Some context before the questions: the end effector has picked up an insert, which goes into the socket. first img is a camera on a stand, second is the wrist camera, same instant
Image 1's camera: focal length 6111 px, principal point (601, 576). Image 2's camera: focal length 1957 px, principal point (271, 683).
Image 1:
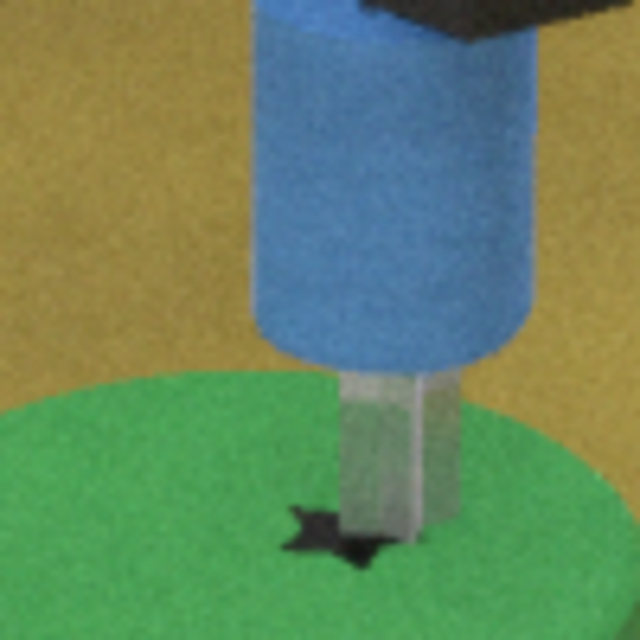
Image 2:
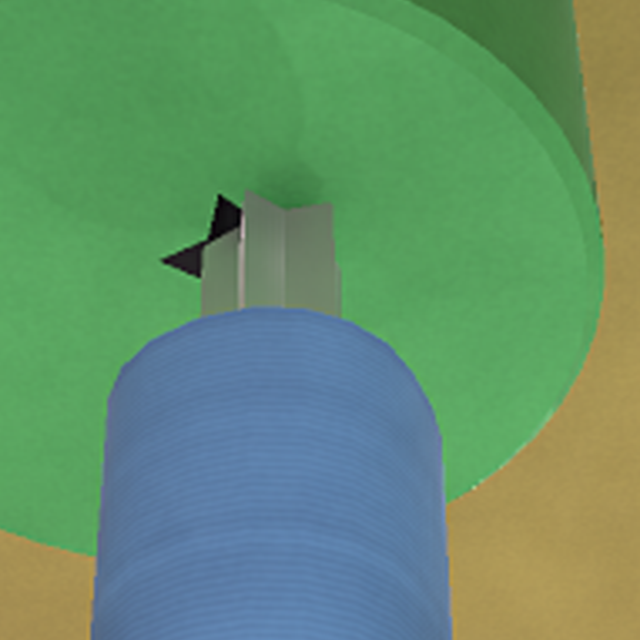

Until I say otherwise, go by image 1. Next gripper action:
Turn the insert 6.6° clockwise, as seen from its back end. Move the insert 4.0 mm left and 0.9 mm closer to the camera. Then slide it straight in.
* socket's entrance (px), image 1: (348, 532)
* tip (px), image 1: (393, 517)
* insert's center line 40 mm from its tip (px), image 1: (395, 104)
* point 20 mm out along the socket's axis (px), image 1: (348, 329)
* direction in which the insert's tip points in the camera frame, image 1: [-0.02, 0.88, 0.47]
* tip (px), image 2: (277, 238)
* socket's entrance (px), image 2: (249, 261)
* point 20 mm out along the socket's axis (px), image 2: (245, 447)
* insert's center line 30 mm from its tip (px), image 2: (274, 533)
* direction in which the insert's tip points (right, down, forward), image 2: [0.01, -0.83, 0.56]
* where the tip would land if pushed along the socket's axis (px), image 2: (277, 229)
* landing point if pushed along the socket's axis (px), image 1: (393, 528)
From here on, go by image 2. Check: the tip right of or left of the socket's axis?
right
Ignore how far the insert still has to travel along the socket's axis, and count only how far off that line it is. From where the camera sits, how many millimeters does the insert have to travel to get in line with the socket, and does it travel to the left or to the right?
2.2 mm, to the left
